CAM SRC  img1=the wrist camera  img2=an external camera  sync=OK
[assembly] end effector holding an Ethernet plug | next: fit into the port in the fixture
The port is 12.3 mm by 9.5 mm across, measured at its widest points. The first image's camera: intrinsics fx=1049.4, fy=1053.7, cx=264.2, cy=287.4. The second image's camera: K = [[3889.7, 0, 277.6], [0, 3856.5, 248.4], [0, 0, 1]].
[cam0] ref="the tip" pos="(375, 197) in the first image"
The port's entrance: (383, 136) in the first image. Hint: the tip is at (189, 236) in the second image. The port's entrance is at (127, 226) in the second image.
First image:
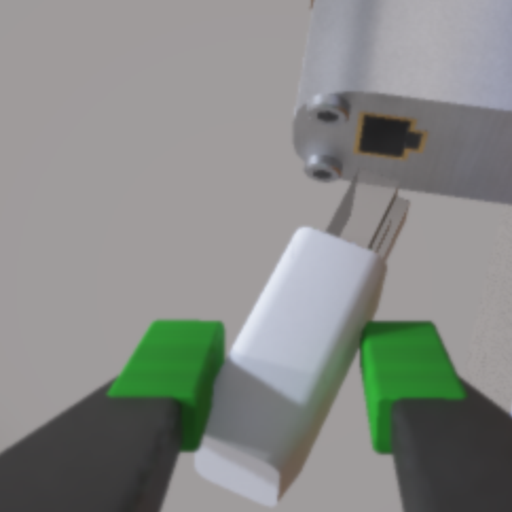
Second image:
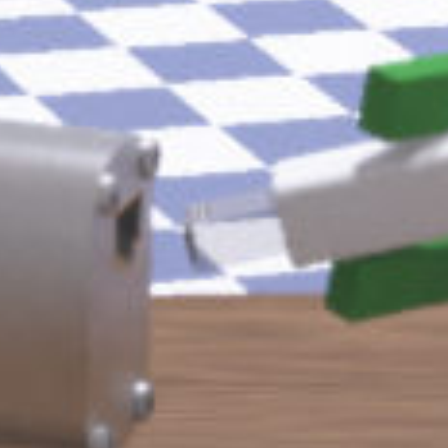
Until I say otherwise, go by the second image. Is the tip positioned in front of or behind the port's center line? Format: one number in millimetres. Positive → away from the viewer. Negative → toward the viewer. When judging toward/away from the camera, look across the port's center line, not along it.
-0.8

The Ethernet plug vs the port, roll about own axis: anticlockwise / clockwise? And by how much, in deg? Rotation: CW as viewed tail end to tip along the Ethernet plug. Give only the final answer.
1° anticlockwise

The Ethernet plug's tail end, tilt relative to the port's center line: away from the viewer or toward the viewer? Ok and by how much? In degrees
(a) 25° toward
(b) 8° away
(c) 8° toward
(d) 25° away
b

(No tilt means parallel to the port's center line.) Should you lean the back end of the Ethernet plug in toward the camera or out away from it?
toward

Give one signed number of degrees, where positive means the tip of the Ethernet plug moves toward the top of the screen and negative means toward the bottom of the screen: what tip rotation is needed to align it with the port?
19

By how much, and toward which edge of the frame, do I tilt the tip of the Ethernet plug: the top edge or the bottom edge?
19° toward the top edge
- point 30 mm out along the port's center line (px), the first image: (359, 314)
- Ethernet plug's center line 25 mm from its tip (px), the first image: (312, 320)
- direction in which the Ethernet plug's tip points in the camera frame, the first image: [0.41, -0.75, 0.52]
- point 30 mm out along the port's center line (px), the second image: (313, 250)
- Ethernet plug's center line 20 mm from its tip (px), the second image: (315, 209)
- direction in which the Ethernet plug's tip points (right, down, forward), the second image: [-0.97, 0.21, 0.11]
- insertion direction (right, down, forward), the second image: [-0.96, -0.12, 0.26]
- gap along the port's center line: 10.3 mm
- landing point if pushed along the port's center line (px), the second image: (125, 228)
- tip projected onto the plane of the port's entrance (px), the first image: (383, 139)
